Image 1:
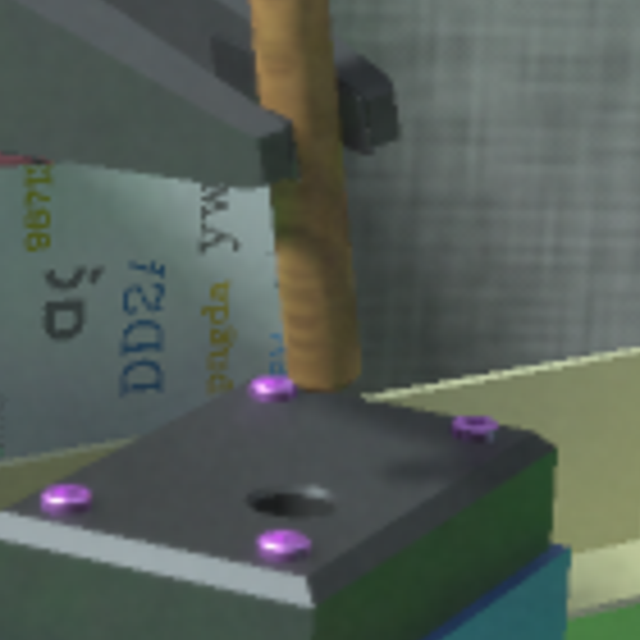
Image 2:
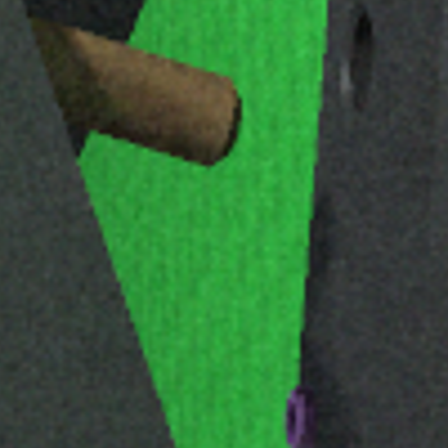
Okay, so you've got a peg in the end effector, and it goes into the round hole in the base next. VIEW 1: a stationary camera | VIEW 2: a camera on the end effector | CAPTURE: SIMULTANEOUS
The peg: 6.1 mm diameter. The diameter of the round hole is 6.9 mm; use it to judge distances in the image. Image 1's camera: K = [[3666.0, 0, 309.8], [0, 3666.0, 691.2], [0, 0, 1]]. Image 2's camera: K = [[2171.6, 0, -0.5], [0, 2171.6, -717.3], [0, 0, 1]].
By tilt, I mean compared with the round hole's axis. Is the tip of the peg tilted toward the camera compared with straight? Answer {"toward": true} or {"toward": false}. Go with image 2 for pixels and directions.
{"toward": false}
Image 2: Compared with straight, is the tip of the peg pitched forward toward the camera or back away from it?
The tip is pitched back away from the camera.
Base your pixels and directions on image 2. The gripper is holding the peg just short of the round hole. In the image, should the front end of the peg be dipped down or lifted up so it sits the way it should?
up
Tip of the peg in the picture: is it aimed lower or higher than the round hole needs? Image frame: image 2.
lower
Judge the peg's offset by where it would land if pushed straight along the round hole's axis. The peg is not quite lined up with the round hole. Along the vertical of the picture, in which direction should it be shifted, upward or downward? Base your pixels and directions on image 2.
Upward
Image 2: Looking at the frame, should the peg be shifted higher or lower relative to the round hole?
Higher
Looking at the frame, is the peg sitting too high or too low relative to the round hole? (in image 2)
Too low
